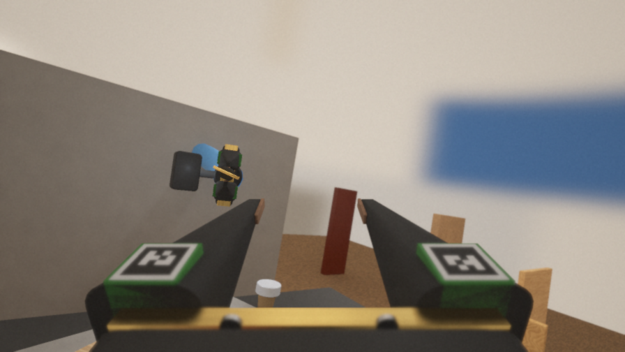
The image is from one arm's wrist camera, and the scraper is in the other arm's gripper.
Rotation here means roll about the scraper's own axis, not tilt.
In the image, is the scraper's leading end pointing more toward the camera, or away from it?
toward
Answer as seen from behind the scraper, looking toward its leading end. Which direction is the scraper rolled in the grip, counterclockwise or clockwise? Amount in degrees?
18 deg counterclockwise
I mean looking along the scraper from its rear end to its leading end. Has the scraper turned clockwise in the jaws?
no
